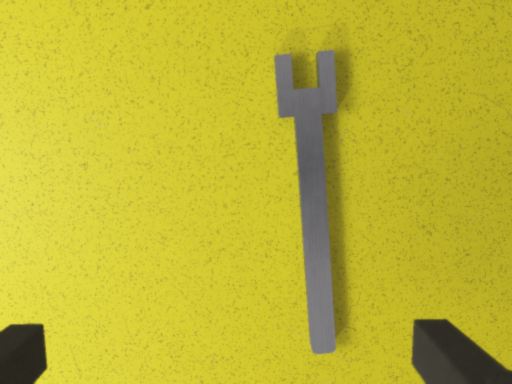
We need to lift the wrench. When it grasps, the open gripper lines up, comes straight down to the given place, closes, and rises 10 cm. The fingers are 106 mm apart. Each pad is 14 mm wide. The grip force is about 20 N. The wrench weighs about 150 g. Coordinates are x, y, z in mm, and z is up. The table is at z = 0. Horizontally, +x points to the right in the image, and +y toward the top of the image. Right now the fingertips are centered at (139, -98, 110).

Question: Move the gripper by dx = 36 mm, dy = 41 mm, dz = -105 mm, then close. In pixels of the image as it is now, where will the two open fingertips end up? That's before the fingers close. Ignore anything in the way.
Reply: (208, 171) and (409, 170)

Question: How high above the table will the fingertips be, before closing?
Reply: 4 mm

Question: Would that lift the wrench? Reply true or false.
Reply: true

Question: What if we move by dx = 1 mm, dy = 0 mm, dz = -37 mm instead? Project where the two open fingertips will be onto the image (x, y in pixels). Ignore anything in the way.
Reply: (95, 296) and (376, 293)
